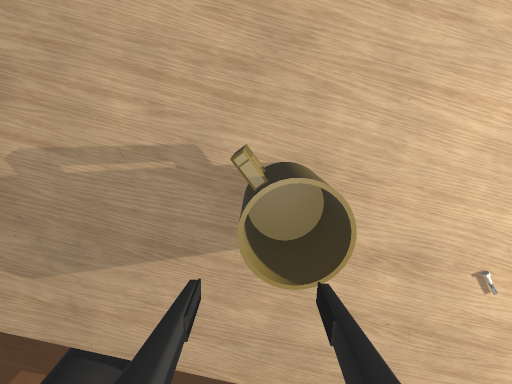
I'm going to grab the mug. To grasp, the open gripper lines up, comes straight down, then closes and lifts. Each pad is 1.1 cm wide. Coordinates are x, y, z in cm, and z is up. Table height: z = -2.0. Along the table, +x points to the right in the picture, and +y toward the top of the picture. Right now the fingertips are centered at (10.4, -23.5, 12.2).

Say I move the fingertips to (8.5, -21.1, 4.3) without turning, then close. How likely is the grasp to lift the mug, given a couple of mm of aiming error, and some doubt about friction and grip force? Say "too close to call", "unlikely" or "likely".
likely
